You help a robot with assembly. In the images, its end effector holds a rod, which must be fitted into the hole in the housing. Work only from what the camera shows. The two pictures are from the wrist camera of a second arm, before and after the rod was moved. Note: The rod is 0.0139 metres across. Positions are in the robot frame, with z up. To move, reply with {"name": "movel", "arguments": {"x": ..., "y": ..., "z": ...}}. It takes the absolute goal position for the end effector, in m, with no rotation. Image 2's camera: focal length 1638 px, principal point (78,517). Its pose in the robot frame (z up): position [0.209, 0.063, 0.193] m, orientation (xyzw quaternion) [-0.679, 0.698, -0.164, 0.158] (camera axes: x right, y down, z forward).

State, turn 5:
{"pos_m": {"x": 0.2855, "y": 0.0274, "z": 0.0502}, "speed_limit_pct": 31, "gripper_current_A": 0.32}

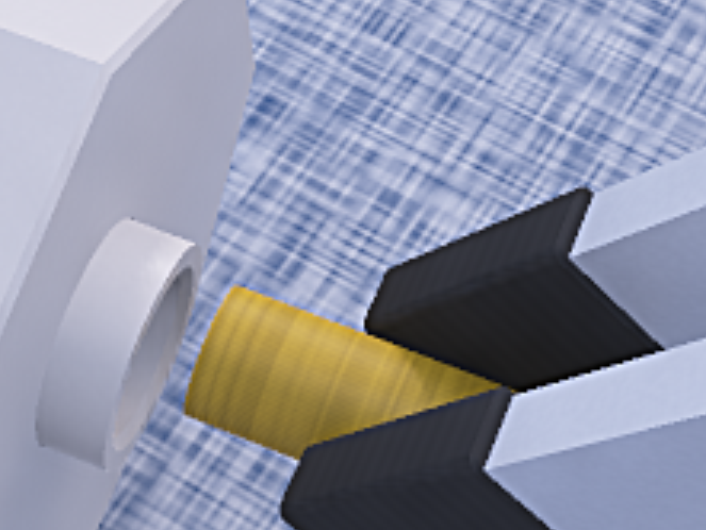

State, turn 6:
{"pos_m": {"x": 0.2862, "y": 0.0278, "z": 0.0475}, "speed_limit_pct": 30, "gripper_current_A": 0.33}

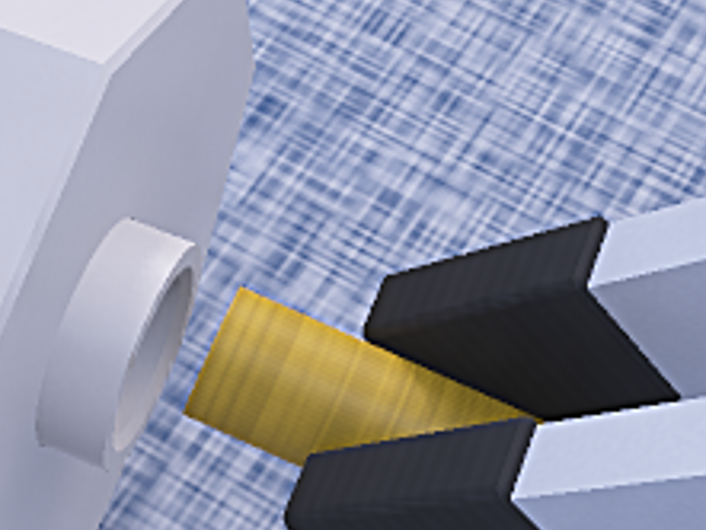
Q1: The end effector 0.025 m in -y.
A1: {"name": "movel", "arguments": {"x": 0.2862, "y": 0.0028, "z": 0.0475}}
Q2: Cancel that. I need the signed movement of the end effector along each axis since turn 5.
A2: {"x": 0.0007, "y": 0.0004, "z": -0.0027}
